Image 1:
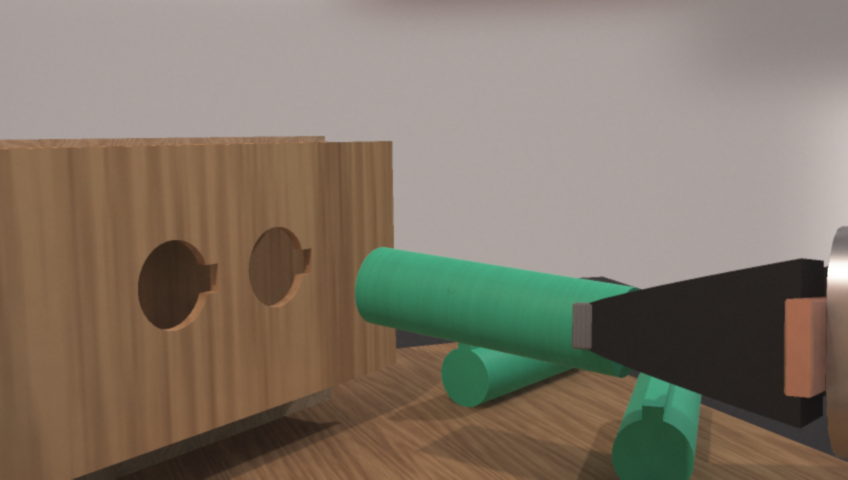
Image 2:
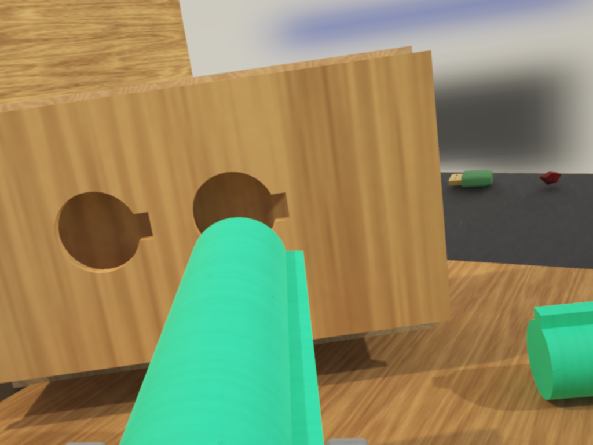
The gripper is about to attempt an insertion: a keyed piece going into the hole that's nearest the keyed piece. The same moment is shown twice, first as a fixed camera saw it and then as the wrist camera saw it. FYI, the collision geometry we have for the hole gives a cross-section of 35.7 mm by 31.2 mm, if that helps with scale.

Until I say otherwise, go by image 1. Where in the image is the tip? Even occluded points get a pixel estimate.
(379, 285)
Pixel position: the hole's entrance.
(277, 267)
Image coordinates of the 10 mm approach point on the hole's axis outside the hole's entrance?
(296, 268)
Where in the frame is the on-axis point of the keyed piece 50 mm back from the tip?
(498, 307)
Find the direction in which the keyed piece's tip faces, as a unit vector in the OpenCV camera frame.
[-0.82, -0.12, 0.55]
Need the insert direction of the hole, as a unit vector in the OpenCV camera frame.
[-0.83, -0.05, 0.56]
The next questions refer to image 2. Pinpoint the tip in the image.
(239, 262)
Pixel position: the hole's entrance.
(233, 213)
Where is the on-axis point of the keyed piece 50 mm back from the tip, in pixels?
(224, 355)
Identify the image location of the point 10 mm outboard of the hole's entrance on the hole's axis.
(231, 220)
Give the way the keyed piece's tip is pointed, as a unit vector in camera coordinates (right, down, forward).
[-0.03, -0.33, 0.94]
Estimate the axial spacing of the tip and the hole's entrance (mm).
45.4 mm
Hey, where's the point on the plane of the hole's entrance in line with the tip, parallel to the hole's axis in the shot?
(248, 223)
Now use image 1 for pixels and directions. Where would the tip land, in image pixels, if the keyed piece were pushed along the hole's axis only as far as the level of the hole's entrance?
(286, 276)
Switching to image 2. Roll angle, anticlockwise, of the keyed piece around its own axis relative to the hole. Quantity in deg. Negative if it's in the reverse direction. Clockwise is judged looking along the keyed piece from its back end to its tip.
-8
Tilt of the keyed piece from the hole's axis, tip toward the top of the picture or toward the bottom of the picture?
Up
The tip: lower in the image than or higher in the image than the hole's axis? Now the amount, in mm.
Lower, 3.6 mm
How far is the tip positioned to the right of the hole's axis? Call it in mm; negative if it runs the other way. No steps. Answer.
5.2
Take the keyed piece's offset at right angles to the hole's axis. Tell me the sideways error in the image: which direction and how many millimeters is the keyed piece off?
Right, 5.2 mm
